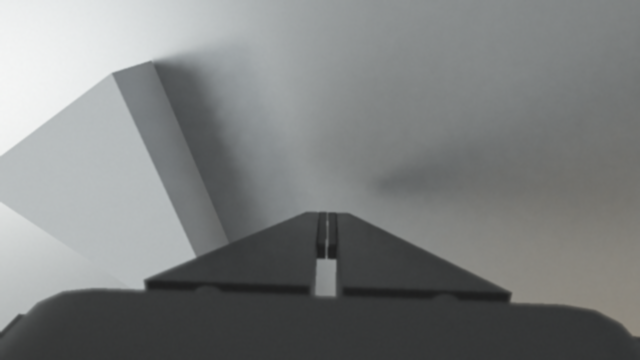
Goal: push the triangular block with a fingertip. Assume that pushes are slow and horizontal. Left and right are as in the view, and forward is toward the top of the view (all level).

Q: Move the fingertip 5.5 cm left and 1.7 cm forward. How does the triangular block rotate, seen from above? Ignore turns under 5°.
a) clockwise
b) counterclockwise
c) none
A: b

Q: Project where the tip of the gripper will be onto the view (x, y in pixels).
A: (133, 162)

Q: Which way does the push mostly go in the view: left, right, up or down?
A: left

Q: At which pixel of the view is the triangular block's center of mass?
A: (134, 199)

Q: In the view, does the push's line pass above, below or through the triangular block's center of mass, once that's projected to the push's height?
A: Above it
